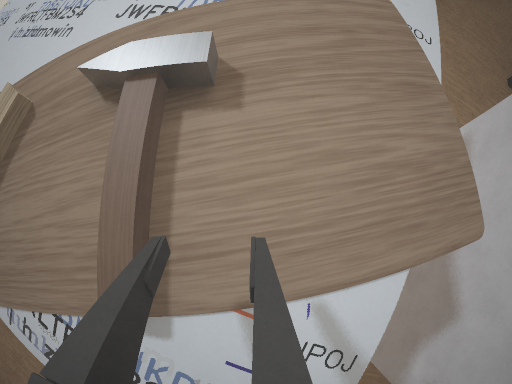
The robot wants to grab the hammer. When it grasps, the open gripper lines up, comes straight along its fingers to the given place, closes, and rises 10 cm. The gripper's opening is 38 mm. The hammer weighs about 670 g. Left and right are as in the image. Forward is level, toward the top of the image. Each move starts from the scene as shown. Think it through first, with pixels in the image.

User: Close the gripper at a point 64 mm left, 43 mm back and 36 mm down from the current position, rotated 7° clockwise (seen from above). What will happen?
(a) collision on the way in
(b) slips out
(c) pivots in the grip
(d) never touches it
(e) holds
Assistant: Open fingertips: [103, 296] and [152, 310]
Their height above the table: 10 mm
Way in: clear.
The fingers overlap it by 14 mm from their tips.
Width at the pads: 26 mm
Once gripped, the pads press on it head-on.
Weight: about 670 g
Center of mass: [151, 72]
That's more twist than the pads can resist.
Answer: c

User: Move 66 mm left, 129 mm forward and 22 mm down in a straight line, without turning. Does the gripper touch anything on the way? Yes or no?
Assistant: Path of the gripper's tip: [208, 245] to [139, 57]
Height above the table: 46 mm to 24 mm
After 126 mm, a finger hits the hammer at [174, 63].
Answer: Yes
